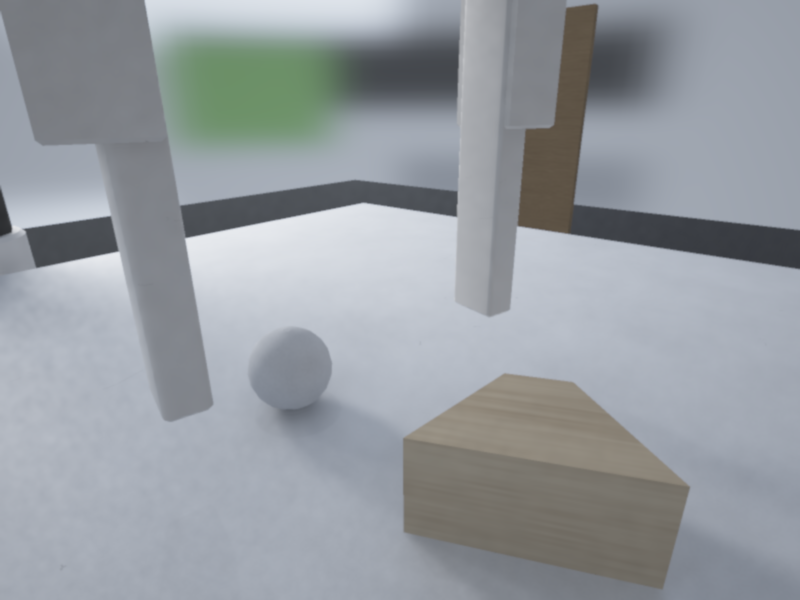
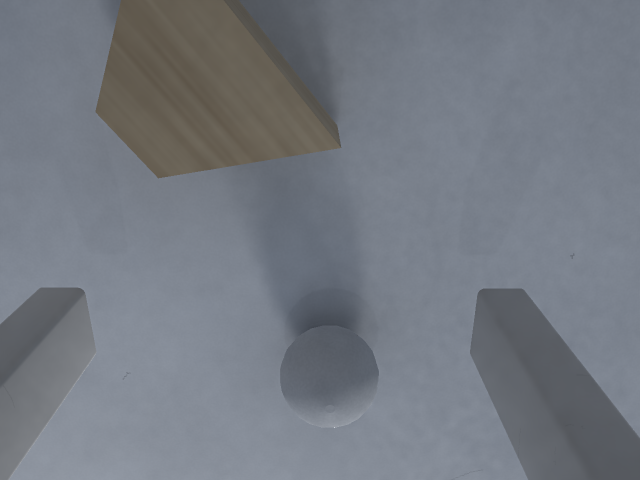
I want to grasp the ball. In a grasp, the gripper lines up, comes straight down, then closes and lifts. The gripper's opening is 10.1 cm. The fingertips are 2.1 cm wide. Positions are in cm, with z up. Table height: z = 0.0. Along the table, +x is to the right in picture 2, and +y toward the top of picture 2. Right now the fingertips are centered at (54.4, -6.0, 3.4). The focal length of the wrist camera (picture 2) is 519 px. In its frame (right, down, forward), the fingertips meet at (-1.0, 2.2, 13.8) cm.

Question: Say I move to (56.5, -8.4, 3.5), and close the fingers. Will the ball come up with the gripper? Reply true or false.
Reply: false

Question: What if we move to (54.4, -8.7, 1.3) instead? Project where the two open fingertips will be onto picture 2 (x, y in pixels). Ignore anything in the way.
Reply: (133, 358) and (445, 359)

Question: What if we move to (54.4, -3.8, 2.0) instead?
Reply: (100, 222) and (467, 223)

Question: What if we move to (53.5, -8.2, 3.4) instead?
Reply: (73, 387) and (431, 388)

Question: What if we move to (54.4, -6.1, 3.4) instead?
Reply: (93, 322) and (472, 323)

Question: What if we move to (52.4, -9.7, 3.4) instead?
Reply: (43, 431) and (387, 431)
